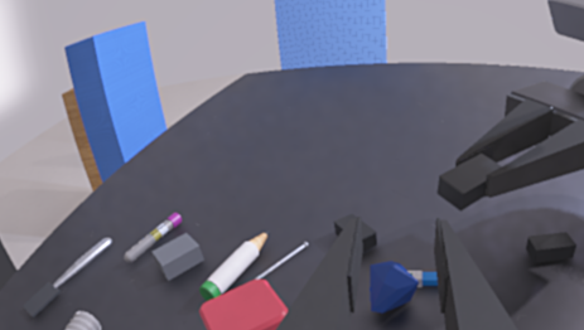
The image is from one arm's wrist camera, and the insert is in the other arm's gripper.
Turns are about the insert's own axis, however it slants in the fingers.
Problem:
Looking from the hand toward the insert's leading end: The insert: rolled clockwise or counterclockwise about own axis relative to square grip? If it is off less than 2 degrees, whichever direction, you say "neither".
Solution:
Counterclockwise
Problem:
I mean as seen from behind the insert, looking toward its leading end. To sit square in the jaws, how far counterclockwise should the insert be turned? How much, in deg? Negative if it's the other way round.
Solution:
-7
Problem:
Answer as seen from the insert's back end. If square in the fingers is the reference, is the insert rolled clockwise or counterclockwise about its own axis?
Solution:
Counterclockwise
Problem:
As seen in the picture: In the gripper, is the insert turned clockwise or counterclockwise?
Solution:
Clockwise
